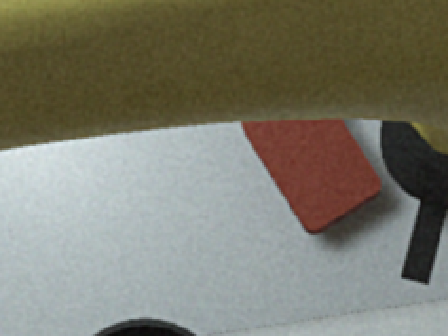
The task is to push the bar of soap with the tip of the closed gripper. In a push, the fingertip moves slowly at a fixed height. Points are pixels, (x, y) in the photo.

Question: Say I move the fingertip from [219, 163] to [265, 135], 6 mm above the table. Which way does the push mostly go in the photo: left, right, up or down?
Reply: right

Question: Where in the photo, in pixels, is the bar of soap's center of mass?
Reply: [311, 156]

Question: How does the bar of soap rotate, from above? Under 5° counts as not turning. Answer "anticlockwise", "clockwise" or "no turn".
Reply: clockwise
